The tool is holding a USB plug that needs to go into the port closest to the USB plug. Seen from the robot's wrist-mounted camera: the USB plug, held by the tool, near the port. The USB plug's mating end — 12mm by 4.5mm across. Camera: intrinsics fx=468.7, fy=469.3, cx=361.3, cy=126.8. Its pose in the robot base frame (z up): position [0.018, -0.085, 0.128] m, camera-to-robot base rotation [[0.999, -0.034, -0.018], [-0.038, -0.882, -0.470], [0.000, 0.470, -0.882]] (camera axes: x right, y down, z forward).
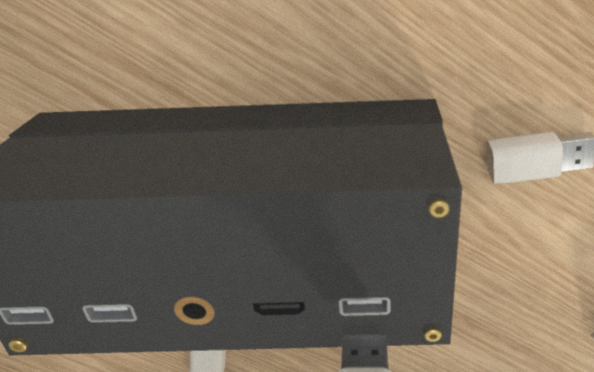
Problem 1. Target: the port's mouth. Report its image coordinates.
[364, 306]
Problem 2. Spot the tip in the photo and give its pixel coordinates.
[364, 340]
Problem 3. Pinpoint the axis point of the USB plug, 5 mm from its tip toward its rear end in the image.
[364, 356]
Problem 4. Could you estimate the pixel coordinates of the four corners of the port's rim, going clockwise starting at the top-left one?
[341, 300], [387, 299], [387, 312], [342, 313]
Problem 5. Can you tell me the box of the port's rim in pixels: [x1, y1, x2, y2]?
[341, 299, 387, 313]
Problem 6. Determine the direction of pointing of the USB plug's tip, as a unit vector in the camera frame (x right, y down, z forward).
[0.00, -0.43, 0.90]
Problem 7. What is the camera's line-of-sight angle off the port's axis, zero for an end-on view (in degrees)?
49°
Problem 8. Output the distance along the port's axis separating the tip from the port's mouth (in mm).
7 mm
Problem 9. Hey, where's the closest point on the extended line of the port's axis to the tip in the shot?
[364, 327]
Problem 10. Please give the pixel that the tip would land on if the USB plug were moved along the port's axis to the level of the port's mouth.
[364, 318]
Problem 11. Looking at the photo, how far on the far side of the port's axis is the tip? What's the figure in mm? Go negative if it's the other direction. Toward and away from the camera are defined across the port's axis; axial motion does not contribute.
5
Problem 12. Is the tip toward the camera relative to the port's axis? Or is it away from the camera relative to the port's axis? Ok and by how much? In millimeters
Away, 5 mm
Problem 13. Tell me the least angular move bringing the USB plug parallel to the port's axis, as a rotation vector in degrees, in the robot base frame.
[2, 0, 0]
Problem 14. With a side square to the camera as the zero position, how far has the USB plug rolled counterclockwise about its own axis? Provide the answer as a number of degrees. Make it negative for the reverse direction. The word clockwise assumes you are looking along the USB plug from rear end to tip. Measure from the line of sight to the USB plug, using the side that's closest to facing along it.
0
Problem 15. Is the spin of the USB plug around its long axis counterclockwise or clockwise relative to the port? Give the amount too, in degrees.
Clockwise, 2°
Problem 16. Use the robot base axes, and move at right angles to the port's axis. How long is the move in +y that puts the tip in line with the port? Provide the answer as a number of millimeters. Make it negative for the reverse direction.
5
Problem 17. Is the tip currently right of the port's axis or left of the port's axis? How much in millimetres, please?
0 mm
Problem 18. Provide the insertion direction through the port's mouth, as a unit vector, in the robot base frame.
[0.00, 0.00, -1.00]
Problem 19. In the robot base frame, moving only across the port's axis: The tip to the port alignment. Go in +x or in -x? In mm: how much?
0 mm
